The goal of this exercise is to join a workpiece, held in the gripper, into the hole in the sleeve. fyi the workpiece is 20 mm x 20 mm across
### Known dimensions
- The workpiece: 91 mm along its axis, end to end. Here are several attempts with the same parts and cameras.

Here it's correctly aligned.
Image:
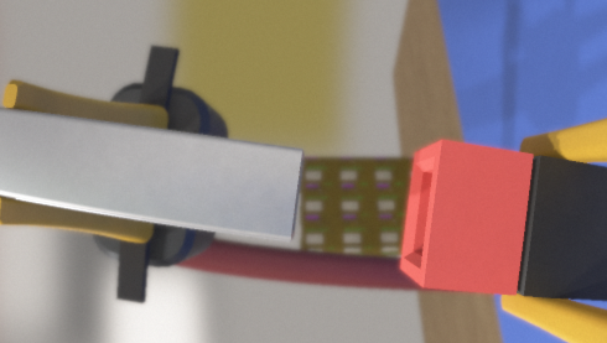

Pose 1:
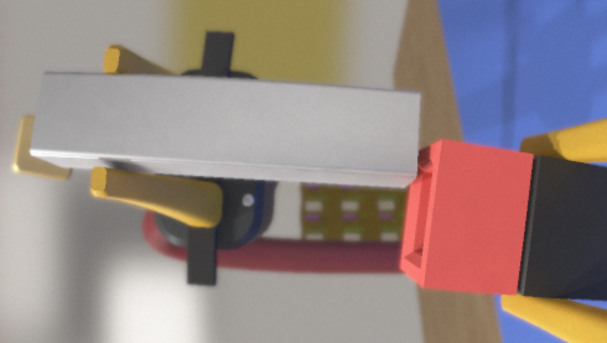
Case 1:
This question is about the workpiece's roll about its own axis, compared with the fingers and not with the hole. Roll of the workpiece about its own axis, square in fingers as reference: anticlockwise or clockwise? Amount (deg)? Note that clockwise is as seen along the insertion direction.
6° anticlockwise
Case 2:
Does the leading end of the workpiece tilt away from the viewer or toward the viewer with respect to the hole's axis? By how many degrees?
1° toward
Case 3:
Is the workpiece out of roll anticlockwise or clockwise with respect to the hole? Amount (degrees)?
6° anticlockwise
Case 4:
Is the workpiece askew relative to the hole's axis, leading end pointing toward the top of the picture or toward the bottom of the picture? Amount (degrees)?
4° up
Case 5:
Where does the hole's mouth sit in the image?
[417, 211]
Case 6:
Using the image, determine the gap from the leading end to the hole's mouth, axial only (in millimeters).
3.1

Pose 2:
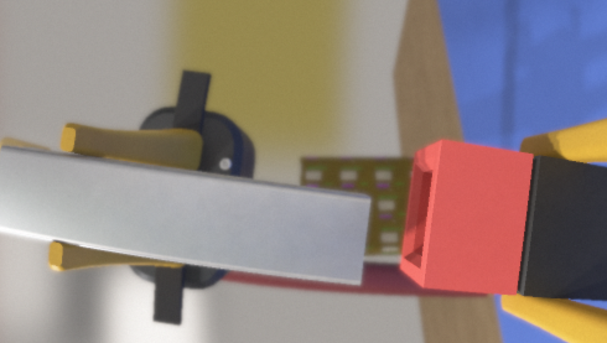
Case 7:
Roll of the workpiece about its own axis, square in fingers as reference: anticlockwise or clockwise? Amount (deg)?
3° clockwise
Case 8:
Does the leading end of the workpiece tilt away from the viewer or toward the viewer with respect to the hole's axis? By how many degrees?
0°
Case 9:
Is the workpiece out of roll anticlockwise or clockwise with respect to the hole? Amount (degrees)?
3° clockwise
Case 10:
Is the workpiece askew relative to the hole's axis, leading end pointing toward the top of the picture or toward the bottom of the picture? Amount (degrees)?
0°
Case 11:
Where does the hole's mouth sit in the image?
[417, 211]
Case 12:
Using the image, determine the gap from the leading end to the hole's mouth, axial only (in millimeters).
11.7

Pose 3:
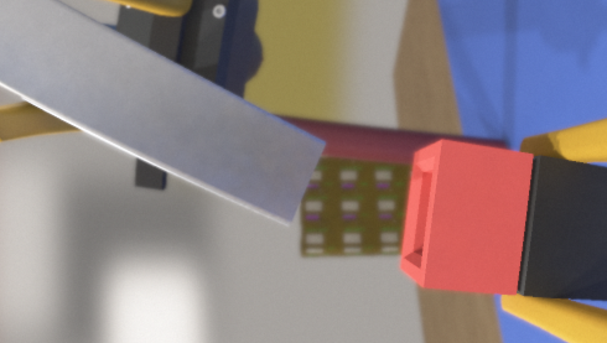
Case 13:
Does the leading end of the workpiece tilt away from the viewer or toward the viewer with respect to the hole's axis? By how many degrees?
20° away
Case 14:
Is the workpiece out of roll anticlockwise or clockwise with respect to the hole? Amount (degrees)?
0°
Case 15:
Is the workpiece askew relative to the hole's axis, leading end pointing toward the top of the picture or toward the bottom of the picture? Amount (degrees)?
16° down
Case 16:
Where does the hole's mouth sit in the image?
[417, 211]
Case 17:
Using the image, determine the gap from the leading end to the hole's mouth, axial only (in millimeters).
29.1

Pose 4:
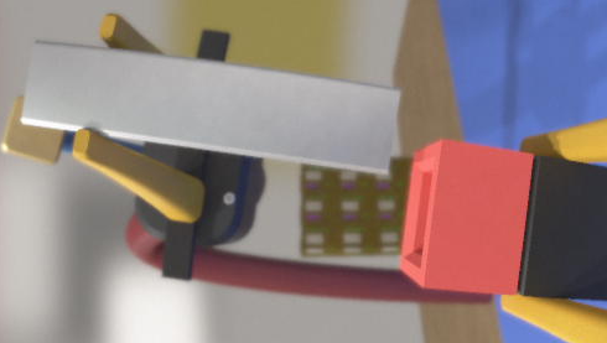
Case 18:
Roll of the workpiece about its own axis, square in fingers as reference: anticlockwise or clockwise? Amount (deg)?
9° clockwise
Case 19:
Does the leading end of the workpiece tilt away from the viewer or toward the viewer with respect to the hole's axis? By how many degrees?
0°
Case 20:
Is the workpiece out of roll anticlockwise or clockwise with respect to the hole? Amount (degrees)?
6° clockwise
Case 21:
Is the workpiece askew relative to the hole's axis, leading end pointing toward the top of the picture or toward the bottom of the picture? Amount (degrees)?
0°
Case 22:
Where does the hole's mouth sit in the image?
[417, 211]
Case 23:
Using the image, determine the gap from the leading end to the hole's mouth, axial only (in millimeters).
8.4

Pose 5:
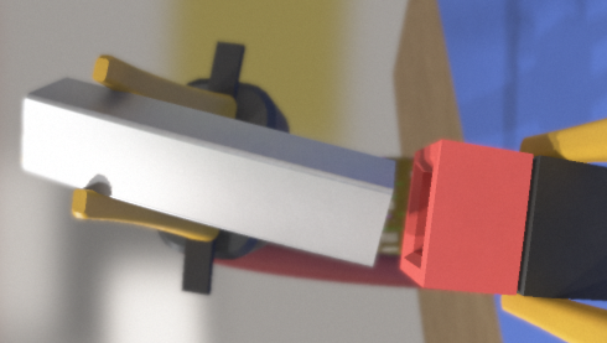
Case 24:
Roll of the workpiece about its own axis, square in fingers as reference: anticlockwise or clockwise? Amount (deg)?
24° clockwise
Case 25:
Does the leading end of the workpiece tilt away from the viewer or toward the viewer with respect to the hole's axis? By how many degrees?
3° toward
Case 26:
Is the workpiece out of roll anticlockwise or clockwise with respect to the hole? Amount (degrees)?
25° clockwise
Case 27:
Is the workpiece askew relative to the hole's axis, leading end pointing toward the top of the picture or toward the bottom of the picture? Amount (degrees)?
6° down
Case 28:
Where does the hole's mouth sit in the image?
[417, 211]
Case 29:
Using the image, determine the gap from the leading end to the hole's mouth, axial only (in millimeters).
7.5

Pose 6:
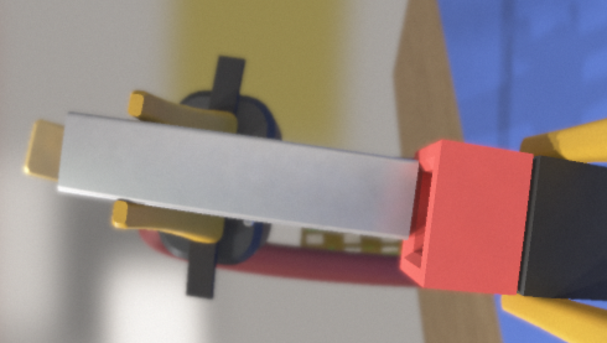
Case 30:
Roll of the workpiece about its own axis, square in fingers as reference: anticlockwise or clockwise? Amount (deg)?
4° clockwise
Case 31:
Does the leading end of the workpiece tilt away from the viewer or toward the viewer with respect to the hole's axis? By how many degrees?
0°
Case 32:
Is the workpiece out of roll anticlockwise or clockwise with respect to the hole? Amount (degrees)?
4° clockwise
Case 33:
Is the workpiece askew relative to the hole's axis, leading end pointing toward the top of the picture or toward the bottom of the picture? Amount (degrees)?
0°
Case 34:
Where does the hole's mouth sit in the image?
[417, 211]
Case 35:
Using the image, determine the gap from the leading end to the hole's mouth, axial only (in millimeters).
0.2

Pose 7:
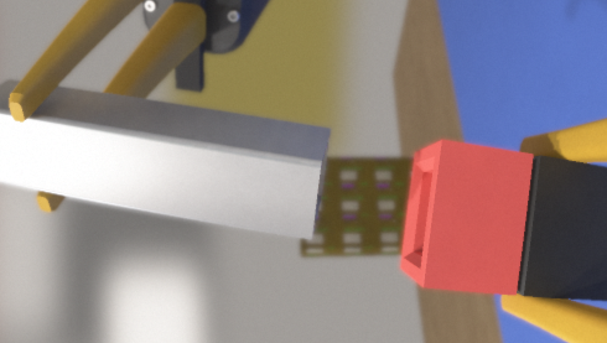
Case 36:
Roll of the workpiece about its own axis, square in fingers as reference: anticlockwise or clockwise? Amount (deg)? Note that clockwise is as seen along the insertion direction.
14° anticlockwise
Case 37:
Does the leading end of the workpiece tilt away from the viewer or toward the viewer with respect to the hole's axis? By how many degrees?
3° toward
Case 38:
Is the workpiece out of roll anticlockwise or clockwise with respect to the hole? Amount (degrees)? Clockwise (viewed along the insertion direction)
30° clockwise
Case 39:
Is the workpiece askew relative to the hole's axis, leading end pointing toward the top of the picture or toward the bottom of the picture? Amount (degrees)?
1° down
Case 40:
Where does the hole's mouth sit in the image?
[417, 211]
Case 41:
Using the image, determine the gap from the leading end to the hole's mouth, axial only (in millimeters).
23.0
